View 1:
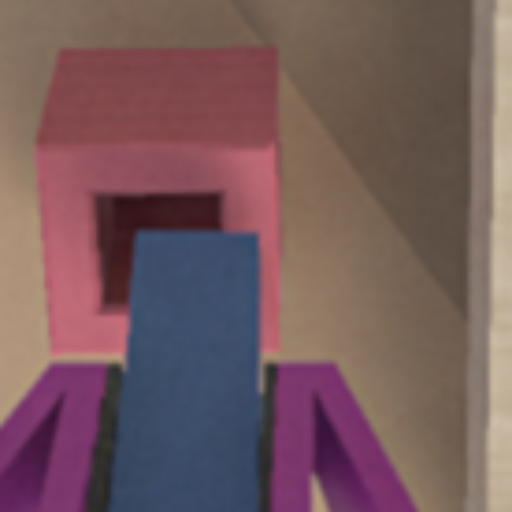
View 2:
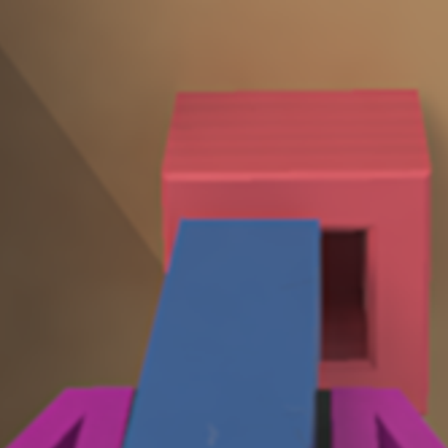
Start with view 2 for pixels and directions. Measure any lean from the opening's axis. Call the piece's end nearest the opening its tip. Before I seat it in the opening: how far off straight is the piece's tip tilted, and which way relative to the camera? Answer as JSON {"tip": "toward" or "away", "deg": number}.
{"tip": "away", "deg": 3}
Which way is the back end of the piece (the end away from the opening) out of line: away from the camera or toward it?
Toward it
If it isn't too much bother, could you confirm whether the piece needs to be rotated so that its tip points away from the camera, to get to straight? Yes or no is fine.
No
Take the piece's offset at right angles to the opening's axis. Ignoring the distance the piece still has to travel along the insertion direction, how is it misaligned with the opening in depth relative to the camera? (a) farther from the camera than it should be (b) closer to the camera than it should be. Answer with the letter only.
b
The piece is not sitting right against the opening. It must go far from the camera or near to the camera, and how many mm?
Far from the camera, by 2 mm.
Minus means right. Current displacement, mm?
3 mm
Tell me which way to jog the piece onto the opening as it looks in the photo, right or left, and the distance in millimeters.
Right, 3 millimeters
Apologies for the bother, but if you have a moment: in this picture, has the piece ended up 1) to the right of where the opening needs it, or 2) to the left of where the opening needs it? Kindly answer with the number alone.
2
